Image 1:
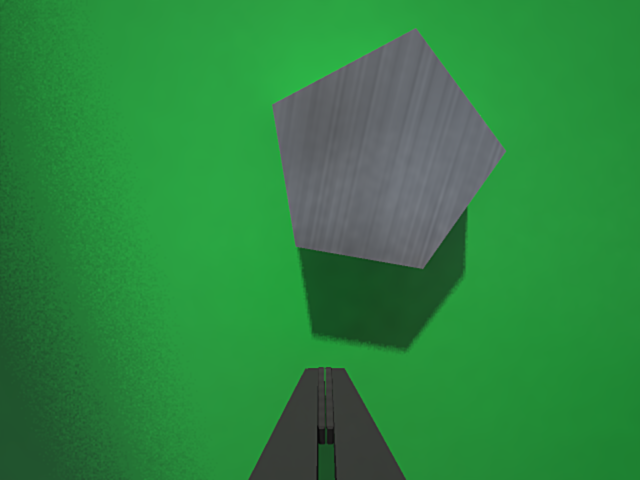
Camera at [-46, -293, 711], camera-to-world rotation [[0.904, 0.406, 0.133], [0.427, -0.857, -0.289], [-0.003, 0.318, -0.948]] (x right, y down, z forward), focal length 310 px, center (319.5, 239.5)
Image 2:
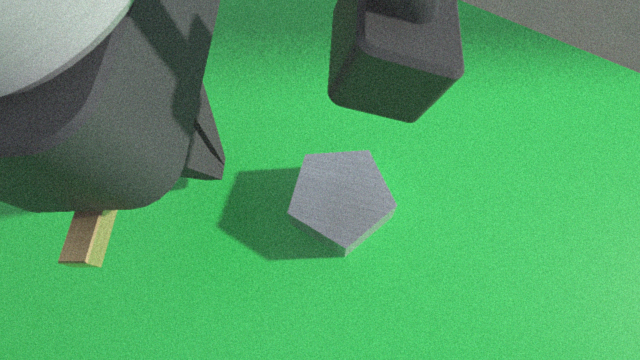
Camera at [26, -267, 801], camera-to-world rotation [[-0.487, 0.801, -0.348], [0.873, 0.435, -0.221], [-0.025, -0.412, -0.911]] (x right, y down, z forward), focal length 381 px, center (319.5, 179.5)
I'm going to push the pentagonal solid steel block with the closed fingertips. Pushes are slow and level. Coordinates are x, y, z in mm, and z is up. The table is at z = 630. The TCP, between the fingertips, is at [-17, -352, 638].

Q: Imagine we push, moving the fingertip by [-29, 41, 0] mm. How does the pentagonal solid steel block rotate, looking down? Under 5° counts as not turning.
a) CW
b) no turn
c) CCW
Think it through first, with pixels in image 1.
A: The push goes from [324, 374] to [289, 208].
In image 1, it goes mostly up.
The center of mass is at [375, 164].
The push's line passes left of the center of mass.
Pushing up, left of the center of mass, turns it clockwise.
Answer: a
